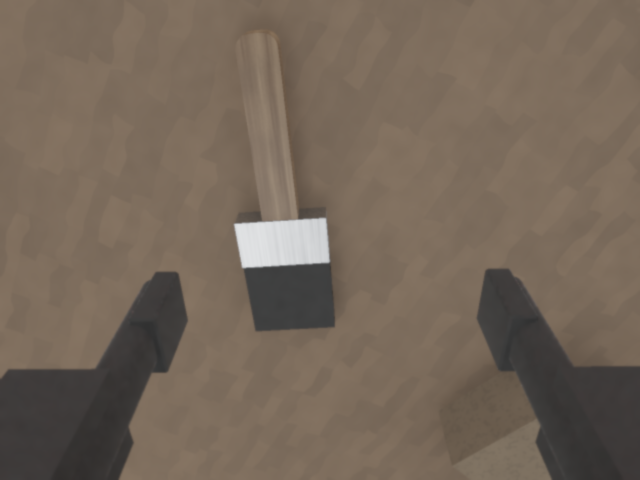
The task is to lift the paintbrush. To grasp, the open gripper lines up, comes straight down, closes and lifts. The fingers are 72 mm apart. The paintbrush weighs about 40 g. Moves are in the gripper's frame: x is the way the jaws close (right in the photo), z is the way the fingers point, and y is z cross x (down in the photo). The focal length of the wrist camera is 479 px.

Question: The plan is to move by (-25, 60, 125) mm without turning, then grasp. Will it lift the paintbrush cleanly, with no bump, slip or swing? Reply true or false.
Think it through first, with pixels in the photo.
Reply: Open fingertips: (215, 247) and (350, 246)
Their height above the table: 6 mm
Way in: clear.
The fingers overlap it by 7 mm from their tips.
Width at the pads: 46 mm
Once gripped, the pads press on it head-on.
Weight: about 40 g
Center of mass: (282, 225), 15 mm horizontally from the middle of where it's gripped
The pads can hold that.
Answer: true

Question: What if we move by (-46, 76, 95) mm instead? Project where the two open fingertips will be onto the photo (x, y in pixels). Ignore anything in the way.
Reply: (167, 306) and (311, 305)

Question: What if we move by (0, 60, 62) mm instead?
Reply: (245, 323) and (417, 322)

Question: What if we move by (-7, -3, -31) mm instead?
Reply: (103, 383) and (491, 382)

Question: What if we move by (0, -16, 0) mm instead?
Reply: (173, 241) and (490, 238)

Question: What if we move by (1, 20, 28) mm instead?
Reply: (221, 295) and (450, 293)
